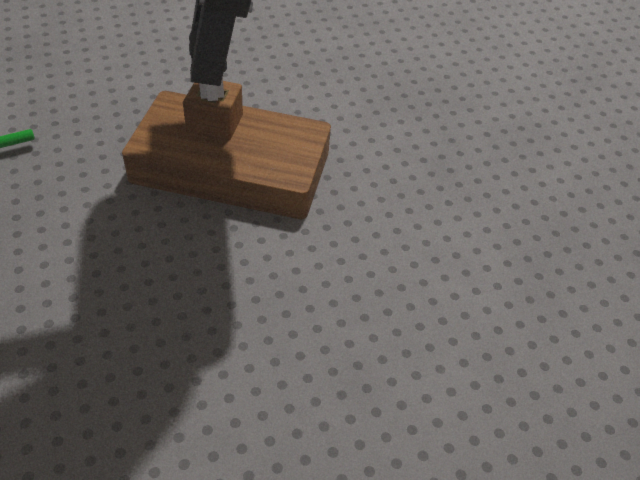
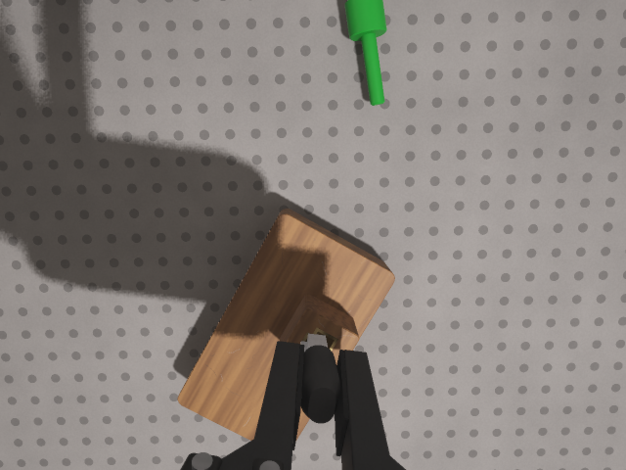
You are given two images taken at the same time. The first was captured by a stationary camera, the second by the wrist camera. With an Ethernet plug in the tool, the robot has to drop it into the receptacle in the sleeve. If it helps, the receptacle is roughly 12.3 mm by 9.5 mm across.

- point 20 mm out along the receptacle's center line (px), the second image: [320, 375]
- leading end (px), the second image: [314, 348]
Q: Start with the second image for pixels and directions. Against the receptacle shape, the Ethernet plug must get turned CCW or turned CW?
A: CW
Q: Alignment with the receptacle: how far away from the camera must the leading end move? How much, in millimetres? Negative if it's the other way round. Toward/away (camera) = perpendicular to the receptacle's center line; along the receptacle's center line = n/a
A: 0.4
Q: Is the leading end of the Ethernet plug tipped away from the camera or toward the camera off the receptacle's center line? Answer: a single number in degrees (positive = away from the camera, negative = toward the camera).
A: 0
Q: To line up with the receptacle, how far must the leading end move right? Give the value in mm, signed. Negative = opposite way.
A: 1.3
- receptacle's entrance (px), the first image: [212, 93]
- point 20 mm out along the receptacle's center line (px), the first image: [210, 59]
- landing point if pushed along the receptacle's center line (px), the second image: [314, 348]
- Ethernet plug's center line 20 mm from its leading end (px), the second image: [317, 374]
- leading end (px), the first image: [212, 94]
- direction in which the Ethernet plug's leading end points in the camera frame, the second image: [-0.03, -0.16, 0.99]
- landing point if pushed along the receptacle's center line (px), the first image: [212, 95]
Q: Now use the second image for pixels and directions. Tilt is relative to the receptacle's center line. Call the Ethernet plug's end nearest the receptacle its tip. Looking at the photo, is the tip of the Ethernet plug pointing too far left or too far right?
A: It's pointing too far left.
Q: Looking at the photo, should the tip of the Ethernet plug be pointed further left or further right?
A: It should be pointed further right.
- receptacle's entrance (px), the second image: [318, 349]
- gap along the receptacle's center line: 0.3 mm
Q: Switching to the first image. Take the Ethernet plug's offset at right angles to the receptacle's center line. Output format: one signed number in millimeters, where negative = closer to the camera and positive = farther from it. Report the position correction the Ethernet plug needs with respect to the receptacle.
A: 1.4
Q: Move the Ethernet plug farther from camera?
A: Yes
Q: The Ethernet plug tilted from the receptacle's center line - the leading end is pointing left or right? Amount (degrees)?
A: 1° right
